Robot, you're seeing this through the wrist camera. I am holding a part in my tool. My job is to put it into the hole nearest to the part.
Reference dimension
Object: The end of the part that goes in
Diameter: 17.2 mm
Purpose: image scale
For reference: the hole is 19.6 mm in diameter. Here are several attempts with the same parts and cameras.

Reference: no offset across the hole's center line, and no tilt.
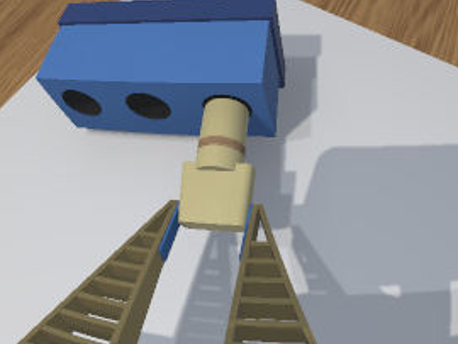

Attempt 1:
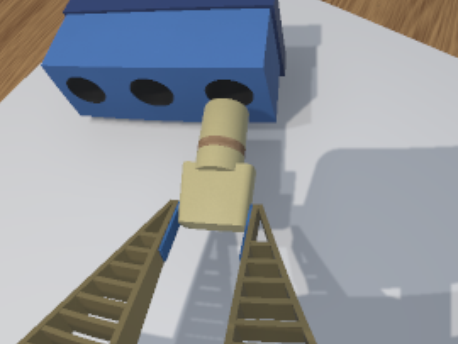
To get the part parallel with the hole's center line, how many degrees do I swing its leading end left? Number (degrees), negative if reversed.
+0.1
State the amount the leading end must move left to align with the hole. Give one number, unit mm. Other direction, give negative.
+0.1
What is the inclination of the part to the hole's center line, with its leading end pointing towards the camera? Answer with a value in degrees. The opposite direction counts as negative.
-0.2
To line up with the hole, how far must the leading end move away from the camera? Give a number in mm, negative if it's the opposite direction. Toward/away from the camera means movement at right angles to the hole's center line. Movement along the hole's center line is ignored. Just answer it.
-0.3
